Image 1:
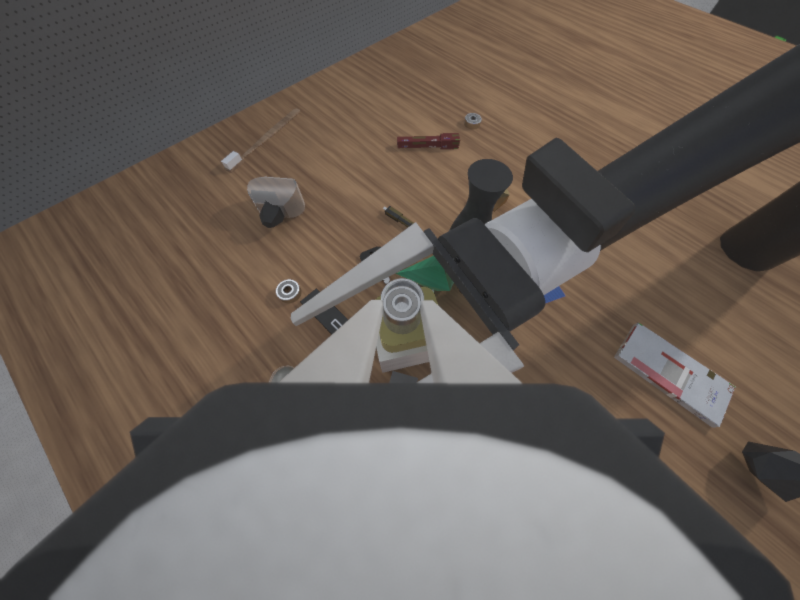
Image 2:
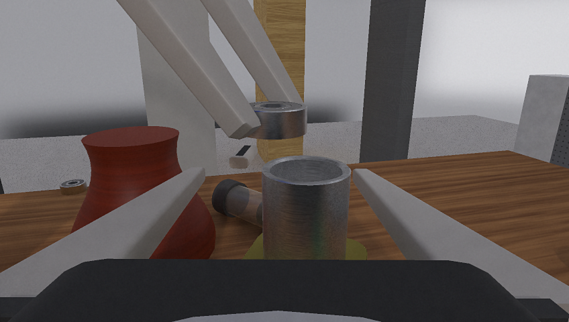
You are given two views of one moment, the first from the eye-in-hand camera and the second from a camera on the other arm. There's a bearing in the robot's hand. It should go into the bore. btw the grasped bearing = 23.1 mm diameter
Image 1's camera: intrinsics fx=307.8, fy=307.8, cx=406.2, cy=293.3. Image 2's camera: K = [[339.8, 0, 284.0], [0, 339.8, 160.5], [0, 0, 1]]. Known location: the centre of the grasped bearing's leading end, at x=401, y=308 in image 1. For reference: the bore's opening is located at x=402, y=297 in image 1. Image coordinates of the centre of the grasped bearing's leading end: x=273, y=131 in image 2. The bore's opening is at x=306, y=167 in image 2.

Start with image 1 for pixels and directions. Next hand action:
Shift the bearing 0.0130 m further from the camera. Then slide it straight in.
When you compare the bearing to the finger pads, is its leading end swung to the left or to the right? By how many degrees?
0°
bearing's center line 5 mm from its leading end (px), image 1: x=401, y=305
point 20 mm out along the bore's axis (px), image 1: x=402, y=283
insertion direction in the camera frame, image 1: [-0.02, 0.44, 0.90]
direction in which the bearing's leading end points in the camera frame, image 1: [-0.02, 0.44, 0.90]
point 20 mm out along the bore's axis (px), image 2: x=307, y=107
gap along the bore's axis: 0.0108 m
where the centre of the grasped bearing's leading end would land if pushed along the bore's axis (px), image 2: x=273, y=161
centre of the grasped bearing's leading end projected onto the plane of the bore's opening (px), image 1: x=401, y=314
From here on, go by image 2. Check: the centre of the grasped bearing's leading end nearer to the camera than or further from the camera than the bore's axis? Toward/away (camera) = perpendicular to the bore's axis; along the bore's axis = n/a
further
